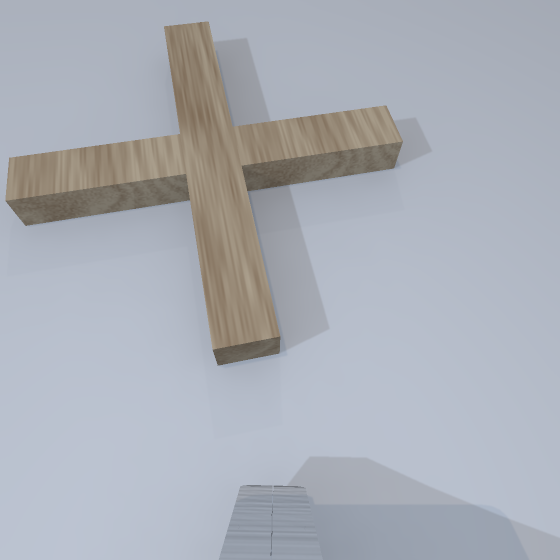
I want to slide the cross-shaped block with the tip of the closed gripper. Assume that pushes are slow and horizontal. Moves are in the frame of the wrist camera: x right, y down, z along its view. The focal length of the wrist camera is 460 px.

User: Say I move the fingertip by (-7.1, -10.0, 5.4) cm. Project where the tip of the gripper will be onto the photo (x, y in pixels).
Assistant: (69, 139)

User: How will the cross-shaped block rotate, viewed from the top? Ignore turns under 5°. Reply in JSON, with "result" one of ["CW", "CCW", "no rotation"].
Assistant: {"result": "CW"}
